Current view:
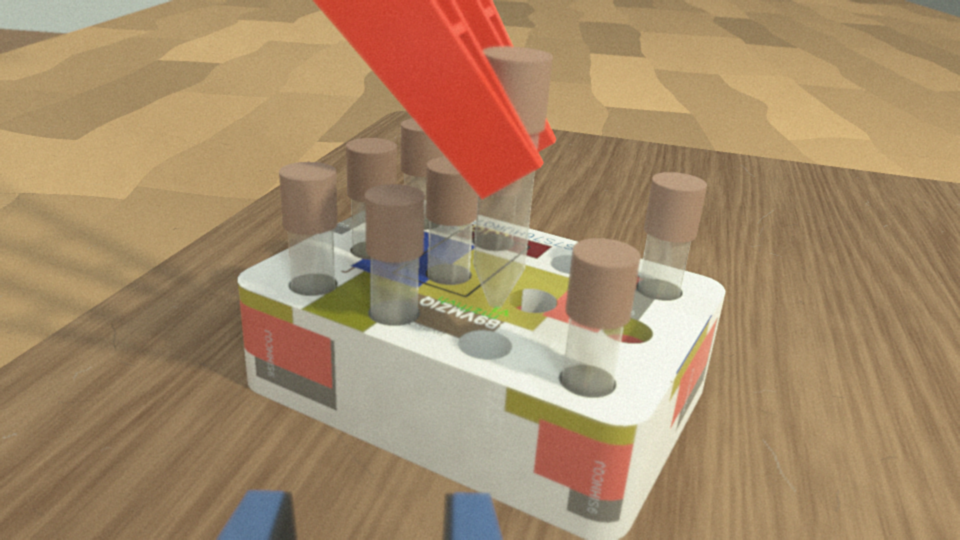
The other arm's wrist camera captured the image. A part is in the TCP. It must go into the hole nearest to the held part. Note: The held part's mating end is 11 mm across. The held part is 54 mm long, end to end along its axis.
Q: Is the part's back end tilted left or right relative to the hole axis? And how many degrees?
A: right, 1°
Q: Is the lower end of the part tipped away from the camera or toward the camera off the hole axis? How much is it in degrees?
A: 0°
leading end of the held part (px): (495,304)
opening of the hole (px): (485,344)
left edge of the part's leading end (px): (489,304)
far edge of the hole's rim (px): (486,330)
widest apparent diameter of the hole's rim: 54 px
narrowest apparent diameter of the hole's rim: 29 px
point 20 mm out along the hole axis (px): (490,266)
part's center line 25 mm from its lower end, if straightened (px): (503,199)
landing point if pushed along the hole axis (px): (492,345)
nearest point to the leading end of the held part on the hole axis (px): (488,303)
